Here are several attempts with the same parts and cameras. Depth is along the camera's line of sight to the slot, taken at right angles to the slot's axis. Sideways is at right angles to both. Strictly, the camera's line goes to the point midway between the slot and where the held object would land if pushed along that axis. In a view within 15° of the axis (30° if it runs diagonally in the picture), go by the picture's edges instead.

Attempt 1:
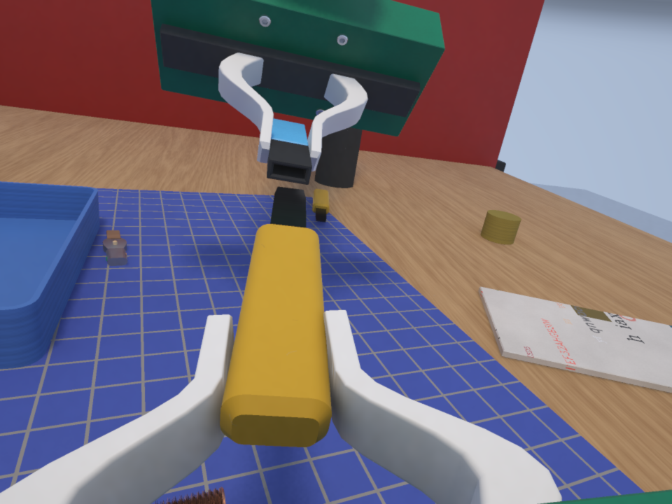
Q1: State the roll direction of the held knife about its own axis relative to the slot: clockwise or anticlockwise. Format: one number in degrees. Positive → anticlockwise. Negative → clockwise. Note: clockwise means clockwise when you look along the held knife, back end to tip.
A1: 3.4
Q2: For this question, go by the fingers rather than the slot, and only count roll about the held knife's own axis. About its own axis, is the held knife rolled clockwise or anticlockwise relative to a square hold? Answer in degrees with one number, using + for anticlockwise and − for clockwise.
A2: -6.5
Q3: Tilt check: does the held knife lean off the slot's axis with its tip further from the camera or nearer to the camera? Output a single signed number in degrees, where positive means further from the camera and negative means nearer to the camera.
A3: 2.7
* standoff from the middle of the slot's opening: 16 mm

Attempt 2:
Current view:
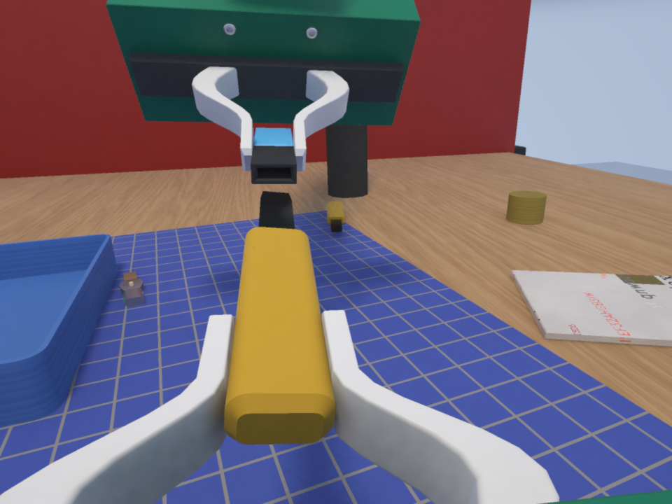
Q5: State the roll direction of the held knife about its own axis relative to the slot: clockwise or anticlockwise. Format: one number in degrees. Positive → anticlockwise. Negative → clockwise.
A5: -5.1
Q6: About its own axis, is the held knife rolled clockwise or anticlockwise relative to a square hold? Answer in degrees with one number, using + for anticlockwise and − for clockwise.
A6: -5.1
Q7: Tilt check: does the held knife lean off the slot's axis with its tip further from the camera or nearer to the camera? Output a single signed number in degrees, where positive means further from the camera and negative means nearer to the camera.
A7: 0.0
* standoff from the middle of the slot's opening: 8 mm

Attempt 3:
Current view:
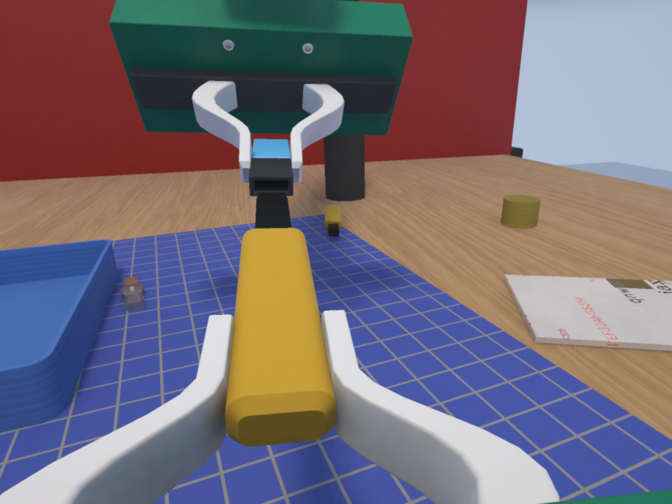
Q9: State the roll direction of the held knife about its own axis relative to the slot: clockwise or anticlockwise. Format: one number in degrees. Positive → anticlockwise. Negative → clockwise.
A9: 0.0
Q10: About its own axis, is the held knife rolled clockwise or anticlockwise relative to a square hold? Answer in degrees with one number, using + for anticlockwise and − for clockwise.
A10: 0.0
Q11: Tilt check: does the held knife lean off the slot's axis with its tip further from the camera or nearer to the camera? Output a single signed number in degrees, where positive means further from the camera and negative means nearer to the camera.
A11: 0.1
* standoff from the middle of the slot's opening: 12 mm

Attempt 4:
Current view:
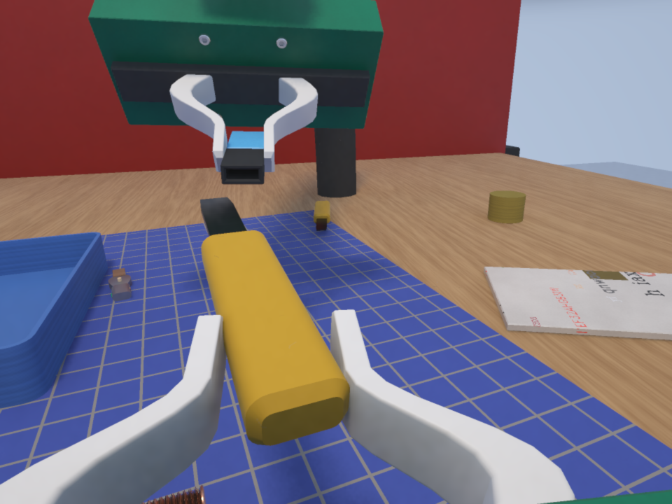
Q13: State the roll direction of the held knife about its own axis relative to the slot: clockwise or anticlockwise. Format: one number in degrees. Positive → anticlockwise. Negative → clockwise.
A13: 0.0
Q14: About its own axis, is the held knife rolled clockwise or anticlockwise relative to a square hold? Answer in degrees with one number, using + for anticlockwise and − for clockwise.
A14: 0.1
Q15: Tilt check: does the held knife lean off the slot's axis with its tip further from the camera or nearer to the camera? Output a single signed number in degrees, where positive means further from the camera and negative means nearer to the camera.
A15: 5.2
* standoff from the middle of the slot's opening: 24 mm

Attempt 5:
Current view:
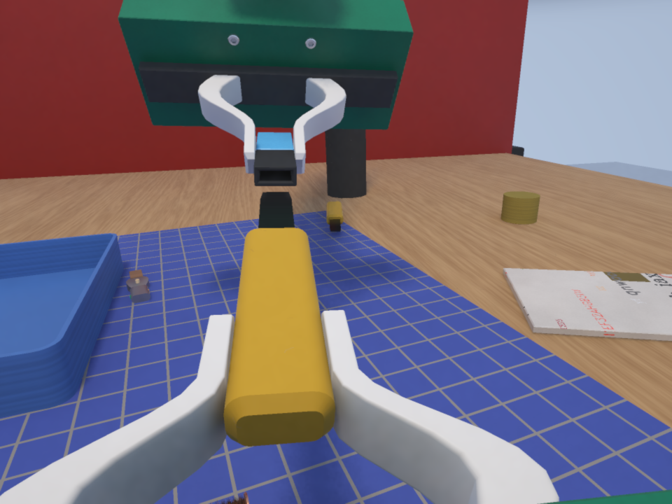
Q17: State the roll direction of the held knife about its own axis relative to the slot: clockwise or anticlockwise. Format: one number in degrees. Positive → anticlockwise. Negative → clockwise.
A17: 0.0
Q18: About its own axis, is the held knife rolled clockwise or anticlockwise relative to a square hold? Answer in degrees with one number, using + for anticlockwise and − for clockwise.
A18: 0.0
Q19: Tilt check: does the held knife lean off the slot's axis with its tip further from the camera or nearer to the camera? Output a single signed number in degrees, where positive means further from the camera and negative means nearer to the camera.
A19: 0.0
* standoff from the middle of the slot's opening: 18 mm

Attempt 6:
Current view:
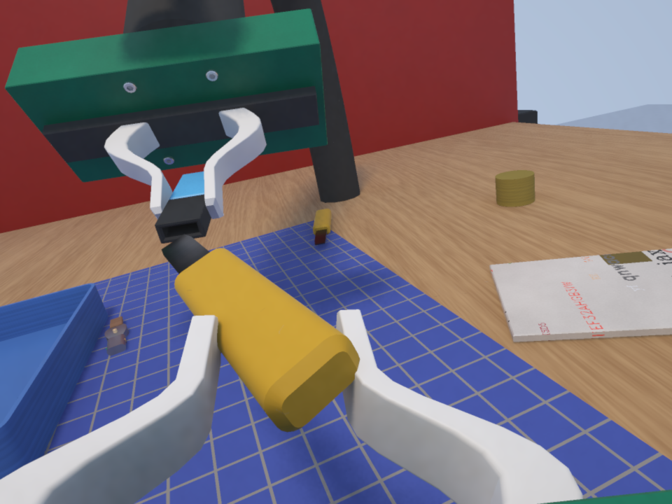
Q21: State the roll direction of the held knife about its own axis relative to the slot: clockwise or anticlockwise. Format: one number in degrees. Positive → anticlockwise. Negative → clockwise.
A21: 17.2
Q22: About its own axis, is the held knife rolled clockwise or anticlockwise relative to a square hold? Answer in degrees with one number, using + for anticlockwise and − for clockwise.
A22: 29.3
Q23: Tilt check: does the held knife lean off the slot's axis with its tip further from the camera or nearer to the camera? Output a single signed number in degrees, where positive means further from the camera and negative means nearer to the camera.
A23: 21.8
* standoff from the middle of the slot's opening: 10 mm

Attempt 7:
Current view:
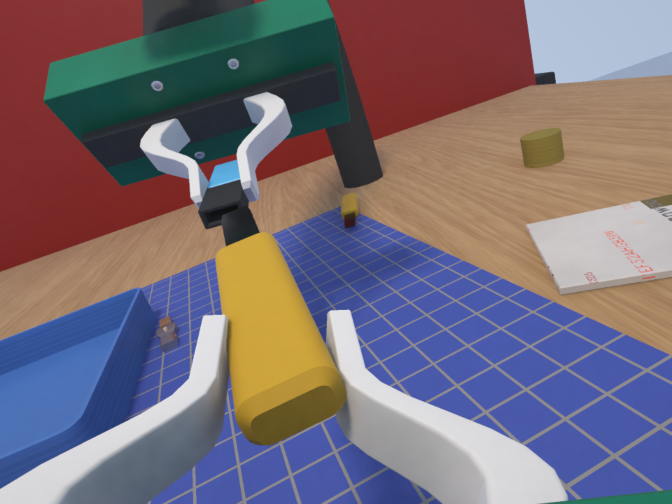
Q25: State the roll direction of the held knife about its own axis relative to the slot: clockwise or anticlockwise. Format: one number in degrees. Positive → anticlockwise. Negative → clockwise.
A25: 2.7
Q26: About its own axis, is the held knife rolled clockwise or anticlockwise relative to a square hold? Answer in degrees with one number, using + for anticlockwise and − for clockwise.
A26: 19.8
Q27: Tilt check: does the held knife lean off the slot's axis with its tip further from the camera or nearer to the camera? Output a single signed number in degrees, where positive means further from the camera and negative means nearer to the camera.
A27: 7.1
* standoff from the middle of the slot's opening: 10 mm
